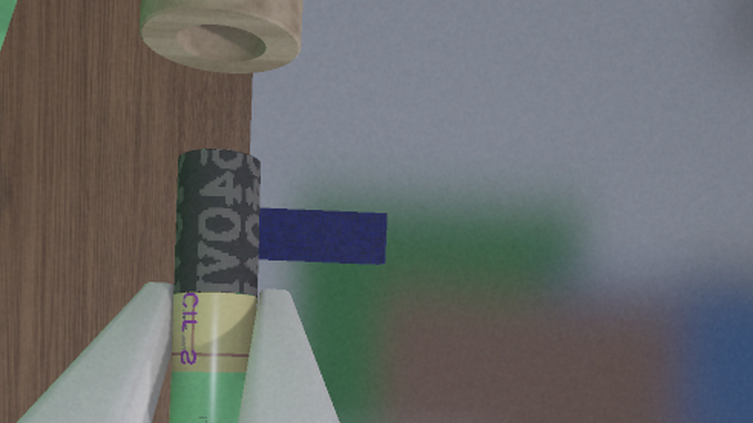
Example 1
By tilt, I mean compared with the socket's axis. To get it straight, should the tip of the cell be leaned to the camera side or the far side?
Lean it 2° to the camera side.

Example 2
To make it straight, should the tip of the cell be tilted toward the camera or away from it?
The tip should be tilted 2° toward the camera.

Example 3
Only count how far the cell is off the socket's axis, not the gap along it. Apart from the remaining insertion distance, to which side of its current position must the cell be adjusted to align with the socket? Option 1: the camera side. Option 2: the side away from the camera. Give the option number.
1

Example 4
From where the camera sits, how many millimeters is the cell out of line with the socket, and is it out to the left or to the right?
1 mm, to the right
